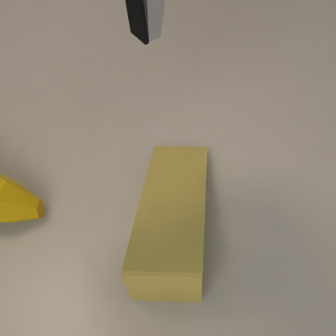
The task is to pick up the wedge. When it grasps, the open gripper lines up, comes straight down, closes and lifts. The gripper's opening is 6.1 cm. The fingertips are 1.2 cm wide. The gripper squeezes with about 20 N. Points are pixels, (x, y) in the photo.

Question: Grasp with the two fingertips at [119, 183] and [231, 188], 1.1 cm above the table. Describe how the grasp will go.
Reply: It's held firmly, and lifts cleanly.
